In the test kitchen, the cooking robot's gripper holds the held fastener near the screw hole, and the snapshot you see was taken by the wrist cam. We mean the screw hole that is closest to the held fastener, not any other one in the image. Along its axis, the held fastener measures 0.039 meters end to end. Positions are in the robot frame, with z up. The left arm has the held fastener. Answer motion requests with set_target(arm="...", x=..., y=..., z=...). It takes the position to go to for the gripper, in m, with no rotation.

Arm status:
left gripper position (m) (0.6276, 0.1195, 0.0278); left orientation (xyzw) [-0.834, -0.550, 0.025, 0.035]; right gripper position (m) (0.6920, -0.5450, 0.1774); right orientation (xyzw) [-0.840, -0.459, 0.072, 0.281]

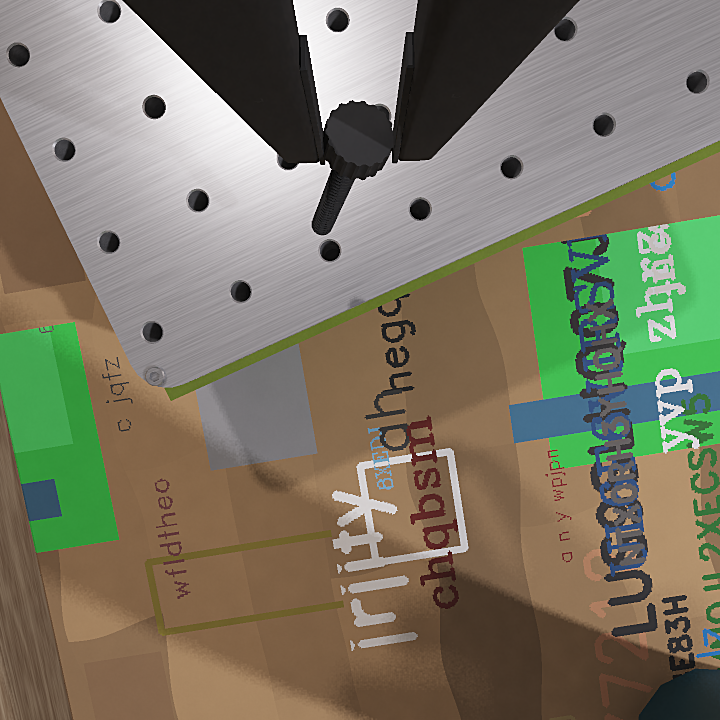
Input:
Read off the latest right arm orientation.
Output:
[-0.840, -0.459, 0.072, 0.281]

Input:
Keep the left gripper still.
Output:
set_target(arm="left", x=0.6276, y=0.1195, z=0.0278)
